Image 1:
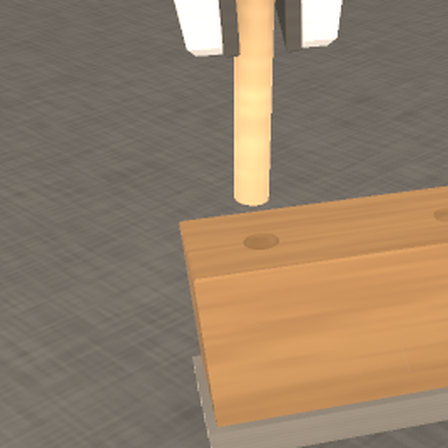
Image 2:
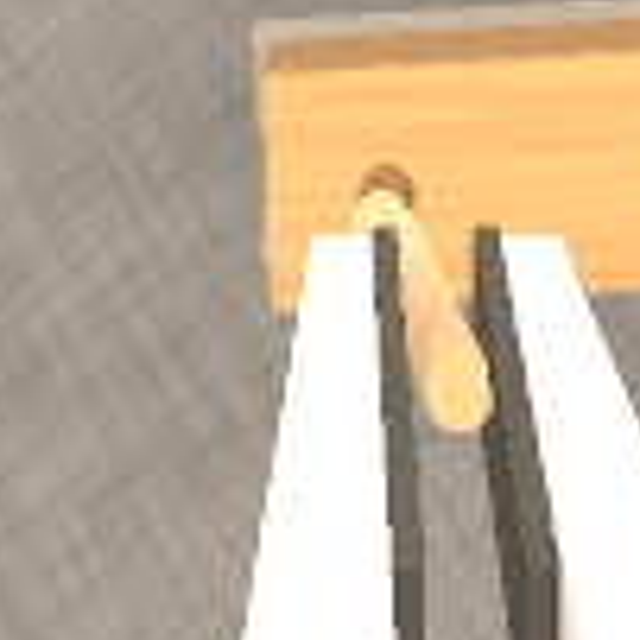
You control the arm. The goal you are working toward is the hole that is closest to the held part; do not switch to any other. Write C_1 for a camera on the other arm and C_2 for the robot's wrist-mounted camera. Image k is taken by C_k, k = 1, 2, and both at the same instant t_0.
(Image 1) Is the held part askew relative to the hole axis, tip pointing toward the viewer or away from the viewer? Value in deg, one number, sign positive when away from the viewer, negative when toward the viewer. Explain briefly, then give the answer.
If it were straight, the held part would be seen about 66° from end-on
It's seen about 61° from end-on
Its tail end leans 66 - 61 = 5° toward the viewer, so its tip points away from the viewer
Final answer: +5
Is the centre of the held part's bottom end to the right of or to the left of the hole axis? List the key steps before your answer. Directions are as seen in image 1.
Tip at x=251, y=196, hole at x=261, y=241
Gap along the axis ≈ 6.8 mm
Pushed straight in, it lands at x=256, y=243
Its miss has a component of 5.1 px to the left
Scale that way ≈ 7.4 px/mm
Offset = 5.1 / 7.4 = 0.7 mm
Final answer: left
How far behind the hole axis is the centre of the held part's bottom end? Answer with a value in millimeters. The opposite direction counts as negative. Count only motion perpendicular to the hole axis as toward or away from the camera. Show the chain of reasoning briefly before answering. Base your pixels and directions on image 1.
Tip at x=251, y=196, hole at x=261, y=241
Gap along the axis ≈ 6.8 mm
Pushed straight in, it lands at x=256, y=243
Its miss has a component of 2.1 px toward the viewer
Scale that way ≈ 3.39 px/mm
Offset = 2.1 / 3.39 = 0.6 mm
Final answer: -0.6
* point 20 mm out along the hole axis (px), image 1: x=245, y=93
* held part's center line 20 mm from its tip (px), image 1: x=253, y=41
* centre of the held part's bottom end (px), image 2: x=381, y=221
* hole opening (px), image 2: x=386, y=195
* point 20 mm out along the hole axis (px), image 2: x=398, y=252
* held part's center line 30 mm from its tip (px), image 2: x=451, y=371
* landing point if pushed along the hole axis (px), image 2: x=378, y=203
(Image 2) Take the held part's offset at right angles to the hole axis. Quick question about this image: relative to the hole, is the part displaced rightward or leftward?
It's displaced leftward.
